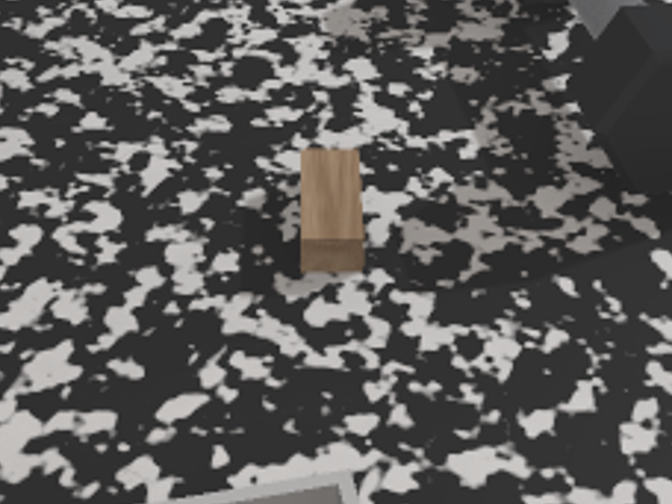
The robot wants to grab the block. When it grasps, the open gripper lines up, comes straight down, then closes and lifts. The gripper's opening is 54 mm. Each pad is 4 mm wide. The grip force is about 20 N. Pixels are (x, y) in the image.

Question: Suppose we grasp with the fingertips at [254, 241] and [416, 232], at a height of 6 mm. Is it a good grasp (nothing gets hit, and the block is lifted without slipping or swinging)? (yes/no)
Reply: yes
